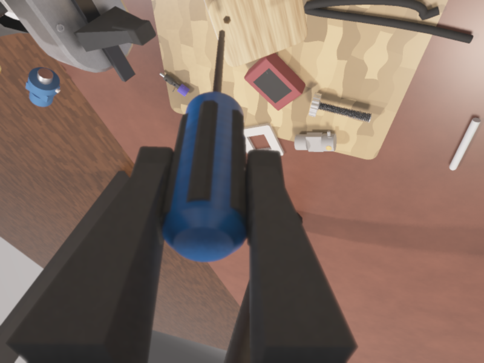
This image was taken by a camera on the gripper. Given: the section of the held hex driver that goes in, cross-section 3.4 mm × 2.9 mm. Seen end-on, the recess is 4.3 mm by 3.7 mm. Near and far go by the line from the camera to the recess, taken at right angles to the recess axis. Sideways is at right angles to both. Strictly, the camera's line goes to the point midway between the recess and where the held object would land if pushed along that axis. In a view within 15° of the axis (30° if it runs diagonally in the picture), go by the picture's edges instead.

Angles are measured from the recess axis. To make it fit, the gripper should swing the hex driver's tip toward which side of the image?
Left
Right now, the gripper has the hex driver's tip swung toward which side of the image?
Right
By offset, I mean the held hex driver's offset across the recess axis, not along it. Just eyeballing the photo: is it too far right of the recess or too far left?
It's too far left.
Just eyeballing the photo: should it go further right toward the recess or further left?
It should go further right.
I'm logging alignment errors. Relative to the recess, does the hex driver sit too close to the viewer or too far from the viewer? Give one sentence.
It sits too far from the viewer.
